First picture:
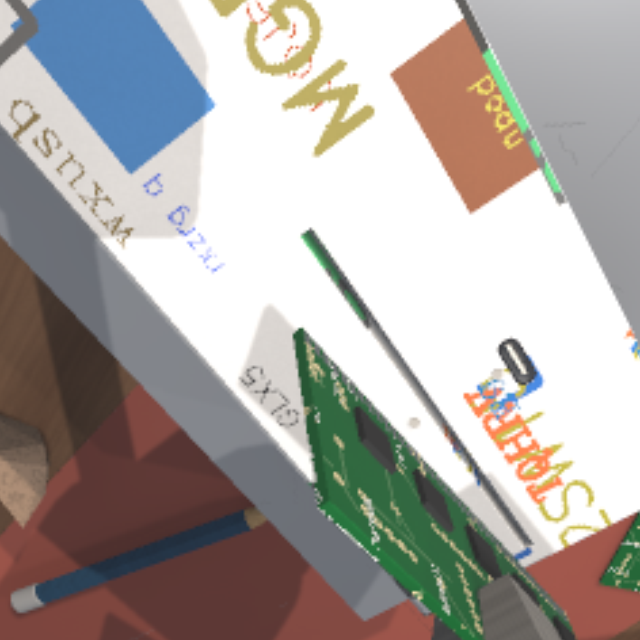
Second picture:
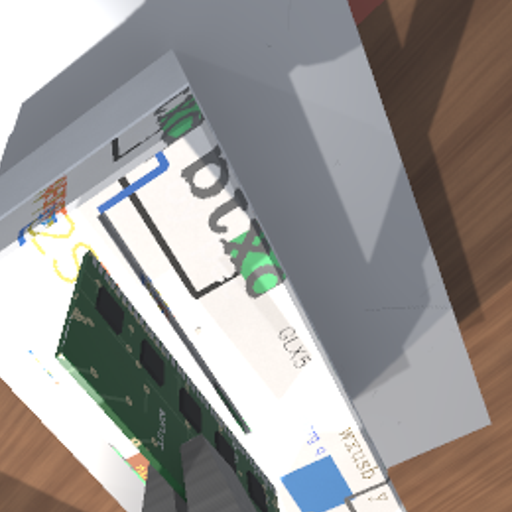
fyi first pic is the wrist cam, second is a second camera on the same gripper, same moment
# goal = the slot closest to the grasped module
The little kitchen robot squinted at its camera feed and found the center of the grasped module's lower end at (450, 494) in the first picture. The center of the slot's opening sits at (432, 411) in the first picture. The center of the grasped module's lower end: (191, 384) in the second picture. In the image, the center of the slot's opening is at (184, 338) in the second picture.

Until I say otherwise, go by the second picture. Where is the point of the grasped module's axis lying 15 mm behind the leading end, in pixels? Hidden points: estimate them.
(192, 423)

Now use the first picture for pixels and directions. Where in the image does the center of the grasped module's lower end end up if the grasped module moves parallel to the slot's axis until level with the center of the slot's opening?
(439, 420)

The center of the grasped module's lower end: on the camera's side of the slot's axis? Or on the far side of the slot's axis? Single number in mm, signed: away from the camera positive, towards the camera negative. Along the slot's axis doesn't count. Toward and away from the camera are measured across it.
+2.2

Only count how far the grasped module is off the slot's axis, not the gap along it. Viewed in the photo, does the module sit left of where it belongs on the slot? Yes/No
No

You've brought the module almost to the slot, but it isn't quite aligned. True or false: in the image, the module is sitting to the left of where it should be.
False

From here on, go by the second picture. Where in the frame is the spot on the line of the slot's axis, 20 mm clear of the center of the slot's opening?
(193, 382)

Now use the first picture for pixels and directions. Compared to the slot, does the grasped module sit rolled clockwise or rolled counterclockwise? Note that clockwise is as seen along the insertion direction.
Counterclockwise

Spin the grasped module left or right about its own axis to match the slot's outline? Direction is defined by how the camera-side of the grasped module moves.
Right

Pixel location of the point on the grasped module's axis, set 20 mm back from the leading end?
(476, 575)

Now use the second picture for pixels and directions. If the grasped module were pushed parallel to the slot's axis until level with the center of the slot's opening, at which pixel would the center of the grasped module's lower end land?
(180, 331)

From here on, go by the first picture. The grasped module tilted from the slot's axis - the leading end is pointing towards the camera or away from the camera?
Towards

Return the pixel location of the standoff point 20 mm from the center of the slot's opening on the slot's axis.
(442, 472)

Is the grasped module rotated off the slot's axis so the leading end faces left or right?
Left

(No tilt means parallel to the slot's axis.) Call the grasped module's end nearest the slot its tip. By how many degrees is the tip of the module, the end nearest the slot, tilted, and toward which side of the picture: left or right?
6° to the left

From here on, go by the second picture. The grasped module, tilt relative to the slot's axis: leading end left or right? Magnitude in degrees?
Right, 6°

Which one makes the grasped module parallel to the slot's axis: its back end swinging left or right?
Right
